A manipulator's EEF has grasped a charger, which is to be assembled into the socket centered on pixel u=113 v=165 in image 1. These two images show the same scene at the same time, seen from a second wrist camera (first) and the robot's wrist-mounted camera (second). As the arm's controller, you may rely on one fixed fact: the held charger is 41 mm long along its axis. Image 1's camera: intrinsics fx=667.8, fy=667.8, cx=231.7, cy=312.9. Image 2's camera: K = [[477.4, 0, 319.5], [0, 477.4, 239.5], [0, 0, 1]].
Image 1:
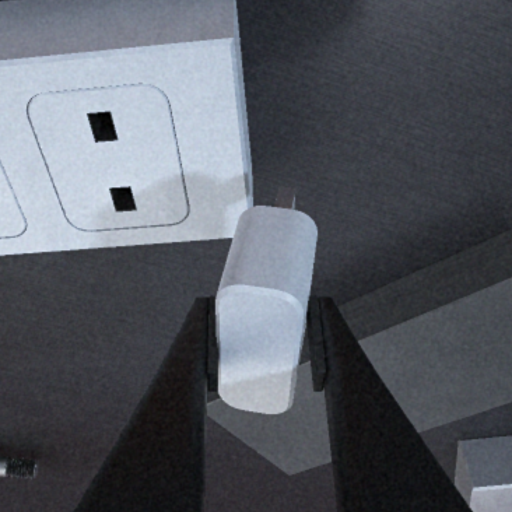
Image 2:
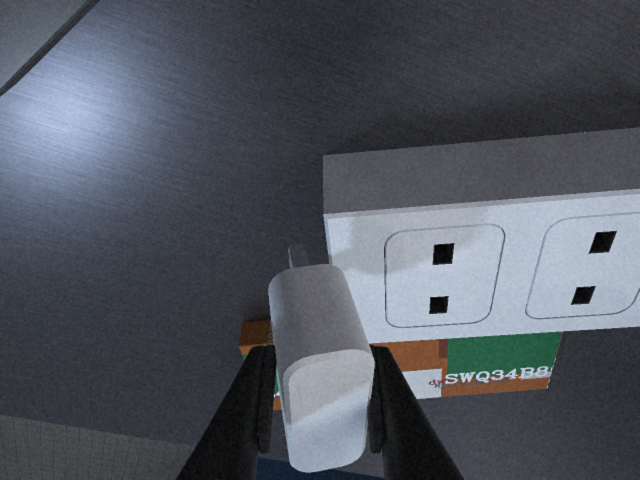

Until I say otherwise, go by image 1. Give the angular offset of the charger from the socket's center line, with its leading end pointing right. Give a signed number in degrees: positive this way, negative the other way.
11
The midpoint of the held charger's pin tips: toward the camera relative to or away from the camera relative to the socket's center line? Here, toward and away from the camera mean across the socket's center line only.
away
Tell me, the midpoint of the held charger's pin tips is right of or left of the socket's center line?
right
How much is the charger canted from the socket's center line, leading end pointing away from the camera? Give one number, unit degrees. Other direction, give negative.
-2
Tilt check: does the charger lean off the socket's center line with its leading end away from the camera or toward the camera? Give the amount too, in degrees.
toward, 2°
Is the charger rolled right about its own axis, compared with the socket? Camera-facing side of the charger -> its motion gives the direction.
yes
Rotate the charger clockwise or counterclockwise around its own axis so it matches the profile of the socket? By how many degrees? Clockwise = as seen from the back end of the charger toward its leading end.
counterclockwise, 6°
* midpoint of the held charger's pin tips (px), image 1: (284, 230)
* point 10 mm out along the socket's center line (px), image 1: (108, 189)
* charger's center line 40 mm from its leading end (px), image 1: (257, 355)
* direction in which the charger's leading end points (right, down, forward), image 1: [0.20, -0.74, 0.64]
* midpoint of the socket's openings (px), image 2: (440, 281)
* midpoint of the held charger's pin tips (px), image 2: (297, 284)
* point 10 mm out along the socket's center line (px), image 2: (447, 305)
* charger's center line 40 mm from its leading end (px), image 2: (328, 416)
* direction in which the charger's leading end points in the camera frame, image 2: [-0.20, -0.62, 0.76]
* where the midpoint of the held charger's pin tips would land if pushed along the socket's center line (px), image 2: (299, 253)
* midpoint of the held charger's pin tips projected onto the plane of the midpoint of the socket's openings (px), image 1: (281, 199)
